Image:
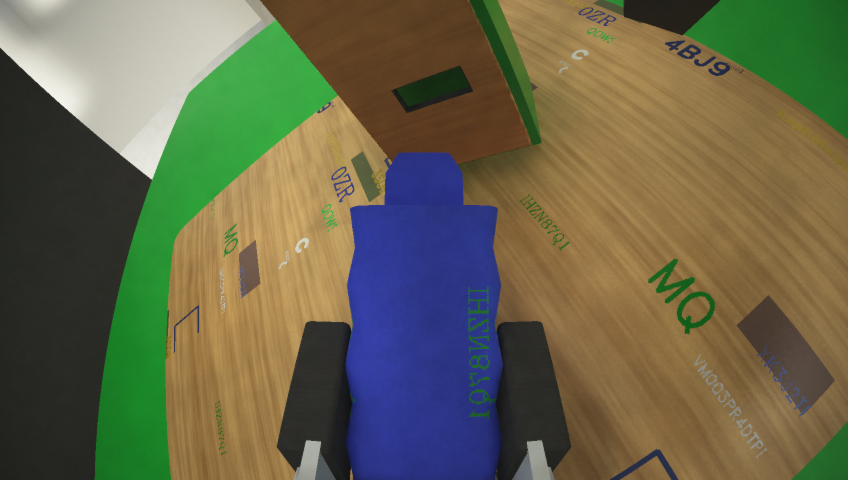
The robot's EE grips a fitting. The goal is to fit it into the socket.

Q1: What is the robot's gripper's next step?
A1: Swing the fitting's rear end 5° left and 18° towards the camera, pivoting on its tip. Twist it 27° counterclockwise, as seen from its rear end. Shift the fitting 1.8 mm towards the camera. Then push it straight in.

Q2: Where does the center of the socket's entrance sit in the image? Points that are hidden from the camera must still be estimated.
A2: (432, 90)

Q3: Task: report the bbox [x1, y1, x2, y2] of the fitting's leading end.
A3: [398, 152, 449, 160]

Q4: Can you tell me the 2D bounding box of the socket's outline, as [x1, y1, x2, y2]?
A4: [393, 67, 471, 111]

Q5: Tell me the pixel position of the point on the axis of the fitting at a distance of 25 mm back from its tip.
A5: (424, 252)

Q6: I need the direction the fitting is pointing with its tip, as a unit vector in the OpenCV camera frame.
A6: [0.00, -0.97, 0.24]

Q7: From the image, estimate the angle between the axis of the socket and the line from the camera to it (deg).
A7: 37

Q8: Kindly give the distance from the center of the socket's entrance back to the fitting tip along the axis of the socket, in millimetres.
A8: 25.8

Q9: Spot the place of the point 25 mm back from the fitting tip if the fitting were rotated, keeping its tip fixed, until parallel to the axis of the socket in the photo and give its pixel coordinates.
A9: (415, 239)

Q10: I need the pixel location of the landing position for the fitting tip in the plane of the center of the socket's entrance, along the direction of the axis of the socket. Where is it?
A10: (430, 95)

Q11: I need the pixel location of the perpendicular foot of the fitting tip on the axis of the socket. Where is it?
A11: (426, 151)
